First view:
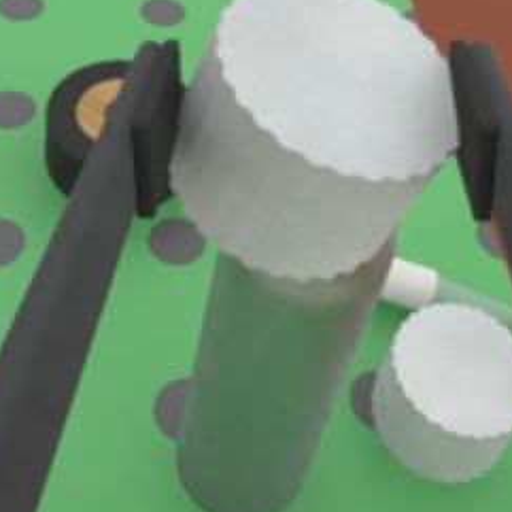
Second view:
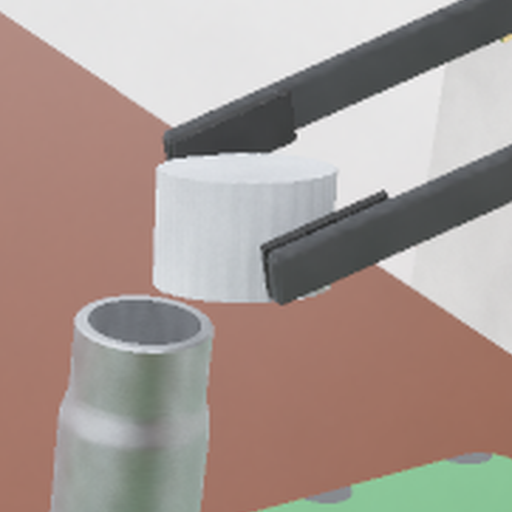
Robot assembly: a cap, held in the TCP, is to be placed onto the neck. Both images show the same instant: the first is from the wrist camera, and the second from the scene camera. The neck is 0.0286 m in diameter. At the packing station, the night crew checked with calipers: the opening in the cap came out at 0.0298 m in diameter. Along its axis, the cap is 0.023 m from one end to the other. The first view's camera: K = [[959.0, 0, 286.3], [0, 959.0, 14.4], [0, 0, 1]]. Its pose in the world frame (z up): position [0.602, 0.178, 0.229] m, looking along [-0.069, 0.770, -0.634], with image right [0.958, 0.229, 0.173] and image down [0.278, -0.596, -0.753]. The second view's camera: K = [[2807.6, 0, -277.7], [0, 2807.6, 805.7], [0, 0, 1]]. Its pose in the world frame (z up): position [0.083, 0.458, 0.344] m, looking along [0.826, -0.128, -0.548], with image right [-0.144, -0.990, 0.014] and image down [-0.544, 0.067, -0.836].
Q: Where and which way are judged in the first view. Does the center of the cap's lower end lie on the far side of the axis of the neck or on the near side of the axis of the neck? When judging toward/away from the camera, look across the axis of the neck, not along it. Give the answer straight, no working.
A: Near side
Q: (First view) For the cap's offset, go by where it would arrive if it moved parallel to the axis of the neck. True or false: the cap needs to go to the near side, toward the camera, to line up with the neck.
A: False
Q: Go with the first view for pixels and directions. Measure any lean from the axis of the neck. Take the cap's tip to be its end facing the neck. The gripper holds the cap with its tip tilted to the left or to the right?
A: The tip is tilted to the left.
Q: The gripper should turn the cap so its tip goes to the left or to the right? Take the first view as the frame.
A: So the tip goes to the right.
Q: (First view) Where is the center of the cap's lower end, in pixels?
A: (281, 172)
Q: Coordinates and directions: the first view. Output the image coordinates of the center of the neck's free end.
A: (335, 150)
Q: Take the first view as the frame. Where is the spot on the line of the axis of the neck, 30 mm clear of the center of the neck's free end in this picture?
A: (376, 16)
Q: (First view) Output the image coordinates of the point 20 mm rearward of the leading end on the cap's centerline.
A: (334, 86)
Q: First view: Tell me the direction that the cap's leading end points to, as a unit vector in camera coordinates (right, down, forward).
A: [-0.36, 0.69, 0.63]
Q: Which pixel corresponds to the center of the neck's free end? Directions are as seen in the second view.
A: (144, 321)
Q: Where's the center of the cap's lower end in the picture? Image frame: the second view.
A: (241, 284)
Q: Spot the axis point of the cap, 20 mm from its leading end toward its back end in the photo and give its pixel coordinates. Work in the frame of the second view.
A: (246, 185)
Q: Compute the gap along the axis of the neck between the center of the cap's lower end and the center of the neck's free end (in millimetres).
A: 10.4 mm
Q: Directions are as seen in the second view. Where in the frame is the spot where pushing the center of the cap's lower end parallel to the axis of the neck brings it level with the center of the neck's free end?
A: (235, 331)
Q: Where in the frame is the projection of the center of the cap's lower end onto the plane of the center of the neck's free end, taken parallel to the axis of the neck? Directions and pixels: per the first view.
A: (270, 216)
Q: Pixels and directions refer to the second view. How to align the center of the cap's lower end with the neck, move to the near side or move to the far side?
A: Far side
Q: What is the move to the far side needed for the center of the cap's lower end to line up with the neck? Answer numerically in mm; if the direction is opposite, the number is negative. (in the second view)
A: 1.1
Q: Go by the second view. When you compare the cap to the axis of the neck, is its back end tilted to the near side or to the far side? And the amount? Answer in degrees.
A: Far side, 10 deg
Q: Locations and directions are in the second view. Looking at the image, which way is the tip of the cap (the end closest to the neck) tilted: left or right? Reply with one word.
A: right
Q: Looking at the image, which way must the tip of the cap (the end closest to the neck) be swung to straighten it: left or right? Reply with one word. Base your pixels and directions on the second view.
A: left
